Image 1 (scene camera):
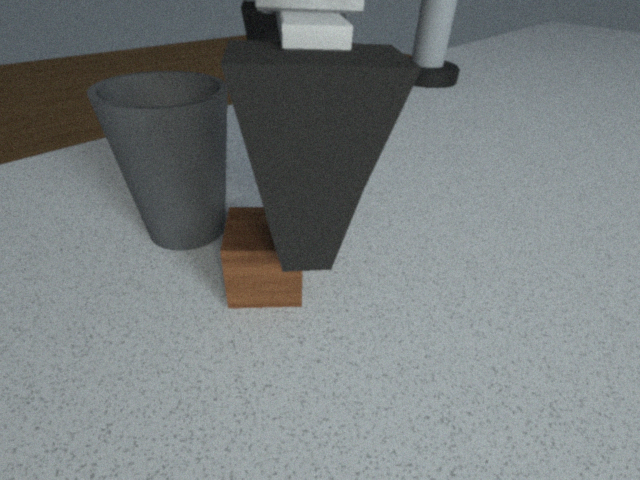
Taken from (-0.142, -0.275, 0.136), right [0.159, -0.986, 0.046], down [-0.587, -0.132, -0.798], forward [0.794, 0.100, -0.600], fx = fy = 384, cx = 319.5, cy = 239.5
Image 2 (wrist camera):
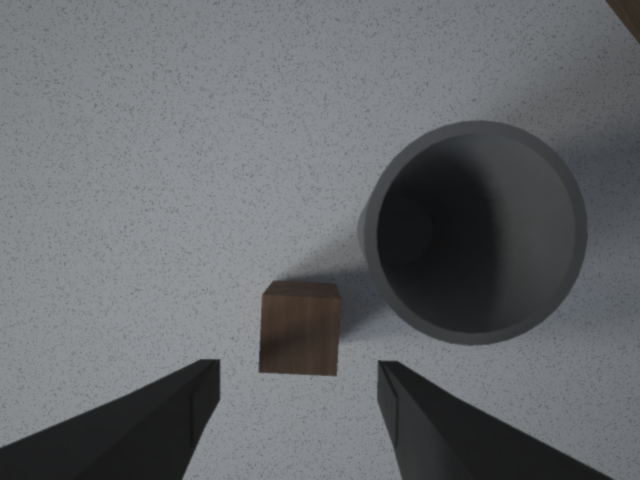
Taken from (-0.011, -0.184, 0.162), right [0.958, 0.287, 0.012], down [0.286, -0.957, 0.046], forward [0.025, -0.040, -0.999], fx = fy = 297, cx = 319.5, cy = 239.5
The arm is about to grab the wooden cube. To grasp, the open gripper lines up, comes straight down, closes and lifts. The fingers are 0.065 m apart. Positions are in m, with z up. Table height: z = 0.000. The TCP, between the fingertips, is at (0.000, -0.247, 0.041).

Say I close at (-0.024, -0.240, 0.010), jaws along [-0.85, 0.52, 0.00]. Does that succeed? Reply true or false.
false
